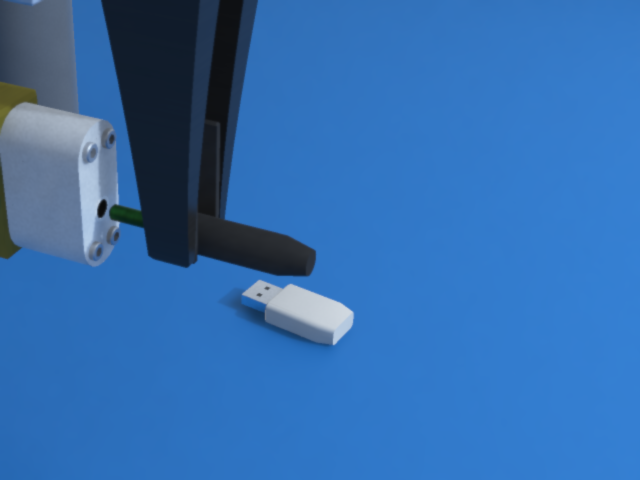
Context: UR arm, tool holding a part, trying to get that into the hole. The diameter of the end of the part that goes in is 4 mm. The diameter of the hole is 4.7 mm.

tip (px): [112, 211]
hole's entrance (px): [101, 208]
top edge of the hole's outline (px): [104, 199]
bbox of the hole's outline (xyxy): [96, 199, 107, 218]
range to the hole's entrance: 24.0 cm
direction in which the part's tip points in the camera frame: [-0.93, -0.23, 0.29]
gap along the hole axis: 3.1 mm
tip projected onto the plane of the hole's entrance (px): [100, 208]
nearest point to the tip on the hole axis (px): [113, 211]
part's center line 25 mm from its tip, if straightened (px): [207, 235]
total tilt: 2 degrees
